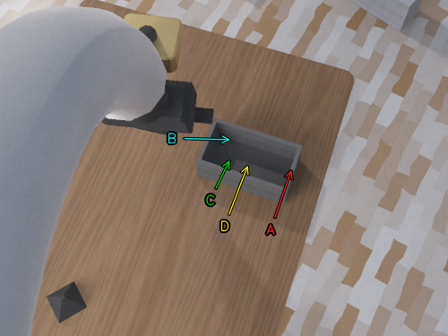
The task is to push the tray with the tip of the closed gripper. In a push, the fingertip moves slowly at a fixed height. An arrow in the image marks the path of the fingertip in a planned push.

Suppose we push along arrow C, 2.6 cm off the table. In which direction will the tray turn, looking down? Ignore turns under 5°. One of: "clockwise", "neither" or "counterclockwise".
clockwise
